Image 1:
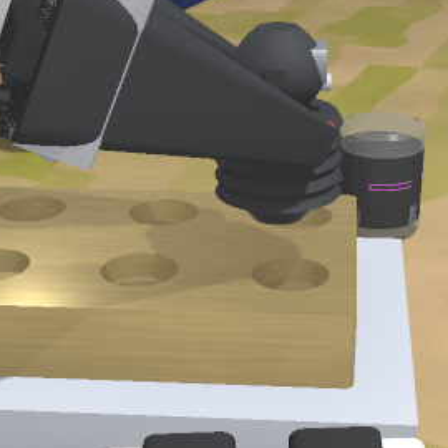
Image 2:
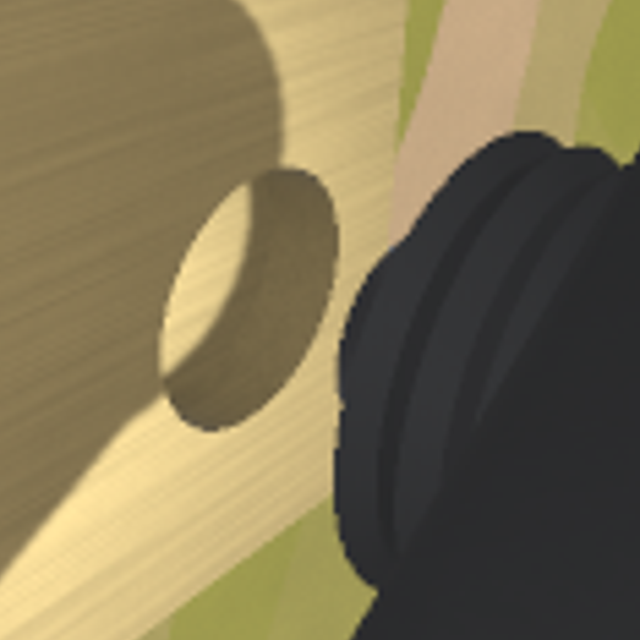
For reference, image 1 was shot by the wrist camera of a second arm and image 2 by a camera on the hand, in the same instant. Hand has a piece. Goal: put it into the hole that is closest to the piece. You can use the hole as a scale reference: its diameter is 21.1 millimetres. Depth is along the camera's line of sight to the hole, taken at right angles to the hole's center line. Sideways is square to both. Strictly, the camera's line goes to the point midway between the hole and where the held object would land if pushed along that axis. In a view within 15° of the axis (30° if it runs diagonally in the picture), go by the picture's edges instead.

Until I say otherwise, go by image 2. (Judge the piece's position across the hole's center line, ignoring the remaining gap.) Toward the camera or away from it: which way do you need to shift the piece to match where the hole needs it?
Away

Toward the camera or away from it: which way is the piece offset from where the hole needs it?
Toward

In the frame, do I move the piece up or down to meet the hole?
down
